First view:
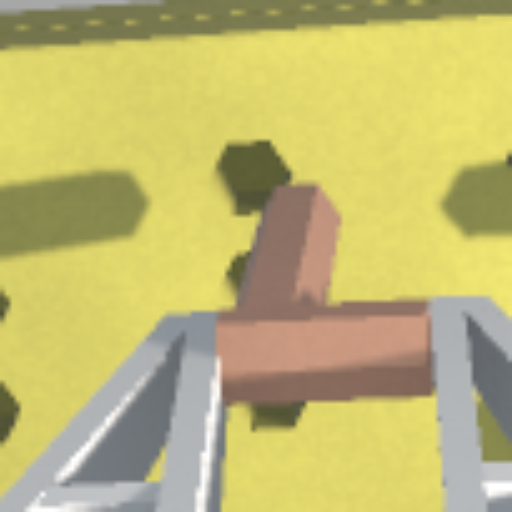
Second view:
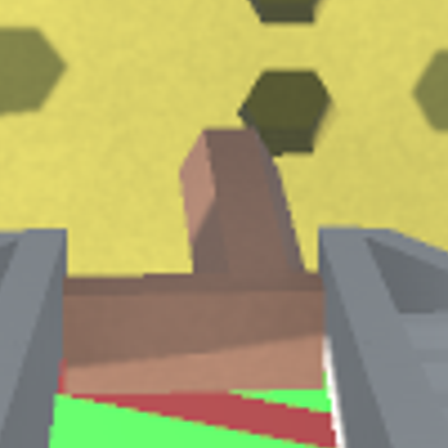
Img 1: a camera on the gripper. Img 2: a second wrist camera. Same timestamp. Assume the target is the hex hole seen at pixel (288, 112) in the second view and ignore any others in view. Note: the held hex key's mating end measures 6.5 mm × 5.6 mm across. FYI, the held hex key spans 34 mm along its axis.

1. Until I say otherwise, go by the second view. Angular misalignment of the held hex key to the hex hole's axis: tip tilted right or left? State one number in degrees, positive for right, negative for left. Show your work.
Tip at (228, 167)
30 mm back along its center line: (261, 327)
If it were straight, that would be at (236, 326)
The difference has a component of 24.0 px right
At about 18.41 px/mm, that's 24.0 / 18.41 = 1.3 mm
Its rear end leans asin(1.3 / 30) = 2° that way, so its tip points left
Final answer: -2
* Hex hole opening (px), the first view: (250, 178)
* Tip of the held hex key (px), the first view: (300, 217)
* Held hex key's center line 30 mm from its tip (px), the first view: (270, 351)
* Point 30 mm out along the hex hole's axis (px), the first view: (233, 296)
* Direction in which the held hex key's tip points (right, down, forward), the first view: [0.11, -0.17, 0.98]
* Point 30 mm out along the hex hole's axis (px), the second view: (307, 249)
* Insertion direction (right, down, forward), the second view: [0.01, -0.28, 0.96]
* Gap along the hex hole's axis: 12.6 mm
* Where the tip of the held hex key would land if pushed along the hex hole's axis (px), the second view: (225, 115)
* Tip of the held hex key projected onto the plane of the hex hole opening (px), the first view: (303, 172)
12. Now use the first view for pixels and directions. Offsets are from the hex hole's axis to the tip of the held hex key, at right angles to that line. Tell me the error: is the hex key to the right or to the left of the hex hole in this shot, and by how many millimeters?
To the right, 4.3 millimeters
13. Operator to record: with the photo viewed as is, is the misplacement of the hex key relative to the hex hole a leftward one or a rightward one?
Rightward
